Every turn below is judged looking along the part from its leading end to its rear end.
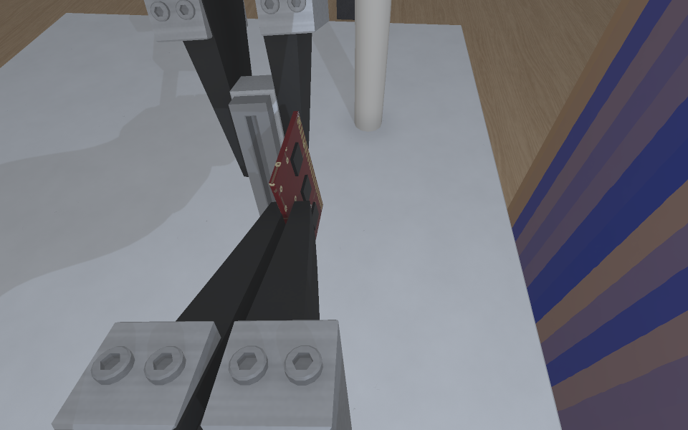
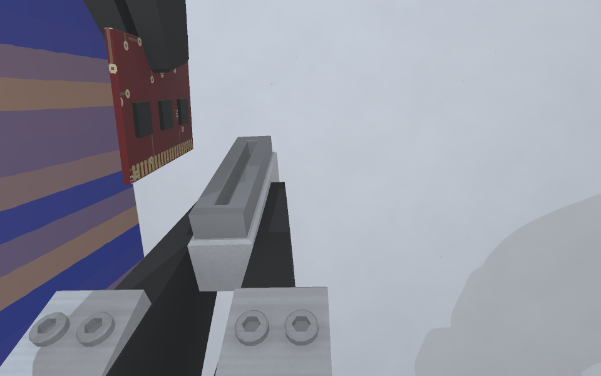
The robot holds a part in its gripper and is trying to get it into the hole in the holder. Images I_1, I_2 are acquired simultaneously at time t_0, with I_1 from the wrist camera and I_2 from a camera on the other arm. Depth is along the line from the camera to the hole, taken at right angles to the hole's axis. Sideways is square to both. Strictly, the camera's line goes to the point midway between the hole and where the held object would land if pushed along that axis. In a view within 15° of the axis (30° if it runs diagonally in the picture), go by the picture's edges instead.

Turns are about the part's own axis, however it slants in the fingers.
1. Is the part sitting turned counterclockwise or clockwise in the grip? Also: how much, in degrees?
3° clockwise
